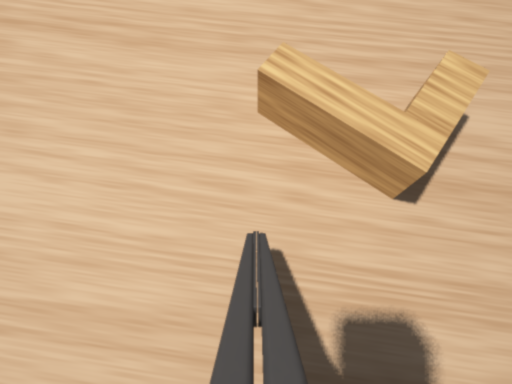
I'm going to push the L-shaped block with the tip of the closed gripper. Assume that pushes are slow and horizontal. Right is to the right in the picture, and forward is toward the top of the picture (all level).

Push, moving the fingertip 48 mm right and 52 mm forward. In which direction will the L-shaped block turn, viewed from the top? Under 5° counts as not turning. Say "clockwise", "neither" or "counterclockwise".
neither

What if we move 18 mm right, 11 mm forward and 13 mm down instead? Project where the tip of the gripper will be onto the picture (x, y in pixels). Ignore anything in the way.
(298, 219)

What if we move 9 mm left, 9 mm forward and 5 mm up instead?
(231, 215)
